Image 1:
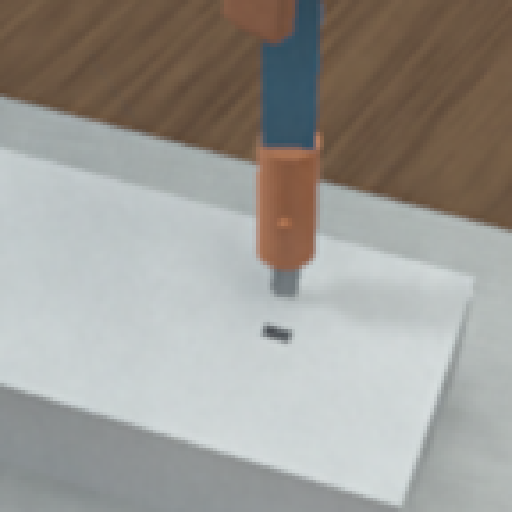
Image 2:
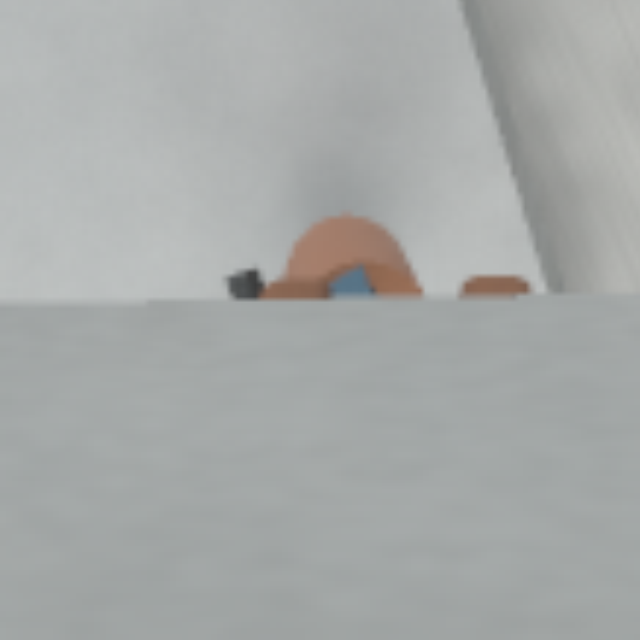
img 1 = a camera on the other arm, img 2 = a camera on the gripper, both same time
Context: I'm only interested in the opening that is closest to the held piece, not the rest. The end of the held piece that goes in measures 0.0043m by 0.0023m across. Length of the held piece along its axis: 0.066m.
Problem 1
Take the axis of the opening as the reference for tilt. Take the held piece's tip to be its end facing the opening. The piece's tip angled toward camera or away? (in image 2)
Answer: away
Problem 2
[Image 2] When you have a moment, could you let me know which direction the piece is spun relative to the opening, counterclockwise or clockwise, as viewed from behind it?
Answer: Counterclockwise
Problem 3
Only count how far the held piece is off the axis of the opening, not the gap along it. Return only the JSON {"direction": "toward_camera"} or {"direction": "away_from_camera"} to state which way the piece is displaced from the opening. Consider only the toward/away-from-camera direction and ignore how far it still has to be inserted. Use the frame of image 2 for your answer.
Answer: {"direction": "toward_camera"}
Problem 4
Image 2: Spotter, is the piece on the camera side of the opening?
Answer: Yes
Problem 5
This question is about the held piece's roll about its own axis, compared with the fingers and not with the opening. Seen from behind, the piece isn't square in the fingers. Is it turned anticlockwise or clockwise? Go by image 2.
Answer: anticlockwise
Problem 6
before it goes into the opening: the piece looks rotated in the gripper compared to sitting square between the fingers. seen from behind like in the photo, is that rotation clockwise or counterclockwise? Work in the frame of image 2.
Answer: counterclockwise
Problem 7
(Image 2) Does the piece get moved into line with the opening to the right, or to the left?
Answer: left
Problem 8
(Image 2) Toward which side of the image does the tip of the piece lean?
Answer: Left
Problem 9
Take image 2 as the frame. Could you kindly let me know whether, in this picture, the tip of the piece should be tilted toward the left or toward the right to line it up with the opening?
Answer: The tip should be tilted toward the right.
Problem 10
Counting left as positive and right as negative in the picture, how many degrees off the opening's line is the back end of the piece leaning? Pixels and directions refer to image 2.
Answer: -4°
